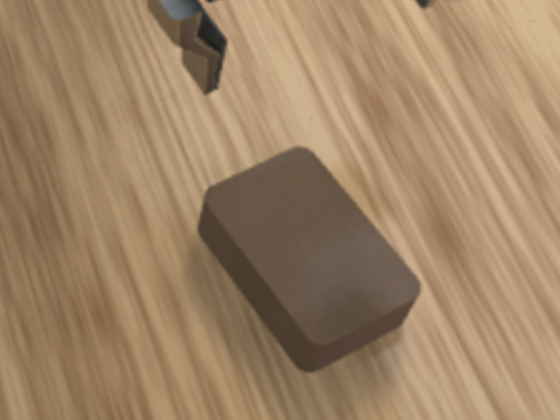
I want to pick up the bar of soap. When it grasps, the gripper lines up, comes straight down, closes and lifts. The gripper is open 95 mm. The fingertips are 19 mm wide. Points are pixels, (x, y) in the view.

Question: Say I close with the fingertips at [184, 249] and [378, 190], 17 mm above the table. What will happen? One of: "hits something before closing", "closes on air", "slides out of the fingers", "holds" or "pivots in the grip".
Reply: holds
